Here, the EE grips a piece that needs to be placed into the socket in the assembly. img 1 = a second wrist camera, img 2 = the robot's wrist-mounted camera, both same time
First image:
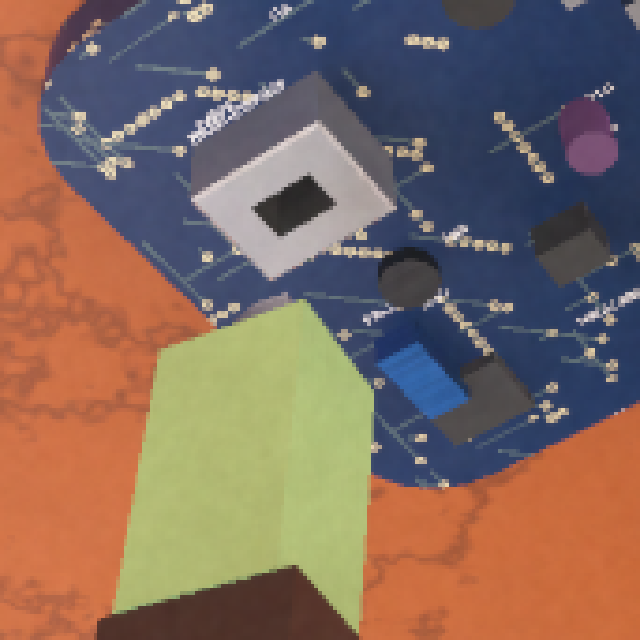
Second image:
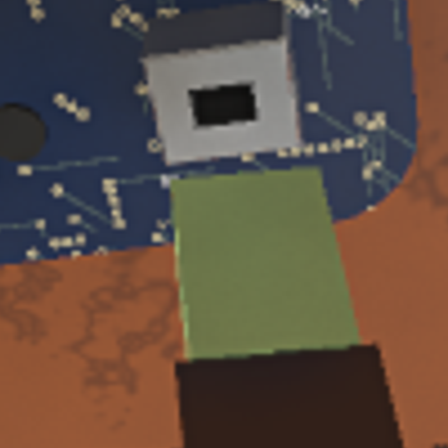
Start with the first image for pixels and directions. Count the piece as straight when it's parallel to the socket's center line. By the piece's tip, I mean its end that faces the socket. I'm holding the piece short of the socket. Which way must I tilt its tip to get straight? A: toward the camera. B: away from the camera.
B
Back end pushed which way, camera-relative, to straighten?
Toward the camera.
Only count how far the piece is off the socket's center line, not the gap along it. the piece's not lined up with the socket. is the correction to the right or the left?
to the right
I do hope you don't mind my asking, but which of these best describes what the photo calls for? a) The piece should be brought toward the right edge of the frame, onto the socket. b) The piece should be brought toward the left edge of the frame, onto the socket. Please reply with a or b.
a
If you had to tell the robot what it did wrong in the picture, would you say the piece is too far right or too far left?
I'd say it's too far left.
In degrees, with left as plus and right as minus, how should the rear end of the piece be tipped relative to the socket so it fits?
-5°
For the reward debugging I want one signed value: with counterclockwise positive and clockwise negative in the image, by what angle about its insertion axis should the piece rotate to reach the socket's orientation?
7°
